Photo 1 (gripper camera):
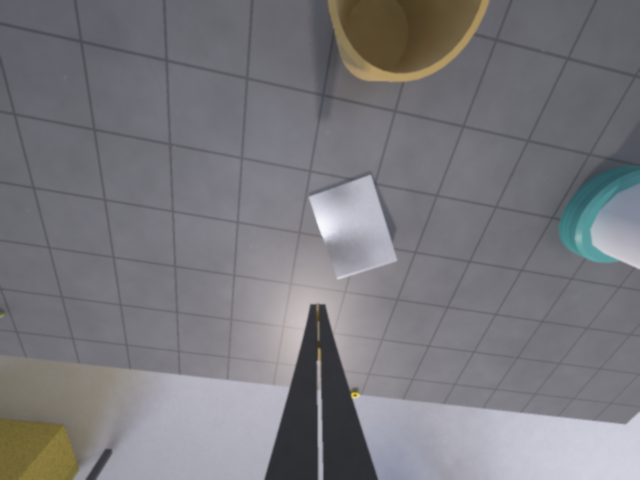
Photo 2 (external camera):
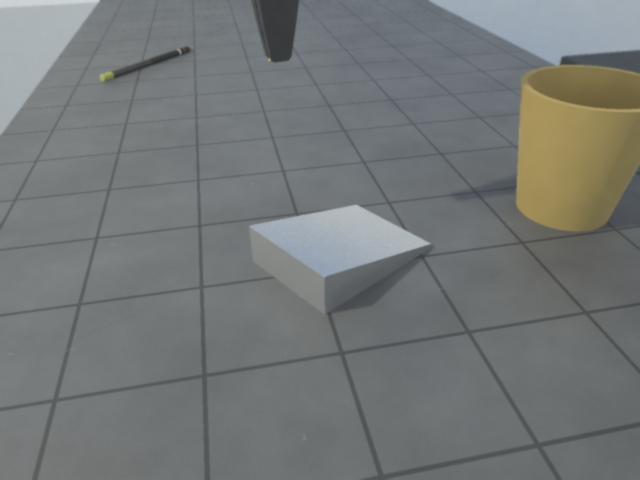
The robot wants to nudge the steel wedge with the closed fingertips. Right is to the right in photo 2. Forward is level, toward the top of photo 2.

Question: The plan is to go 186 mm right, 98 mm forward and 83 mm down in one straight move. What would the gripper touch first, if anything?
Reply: Nothing
